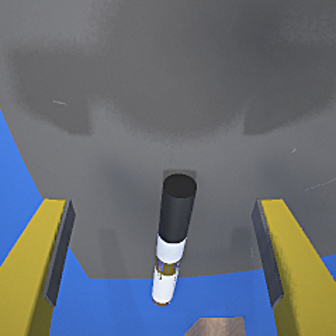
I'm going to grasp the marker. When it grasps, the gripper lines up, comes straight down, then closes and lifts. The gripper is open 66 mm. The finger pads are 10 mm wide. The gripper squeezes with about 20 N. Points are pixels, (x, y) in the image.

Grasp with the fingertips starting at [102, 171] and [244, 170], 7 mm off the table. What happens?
The fingers miss it, and close on air.
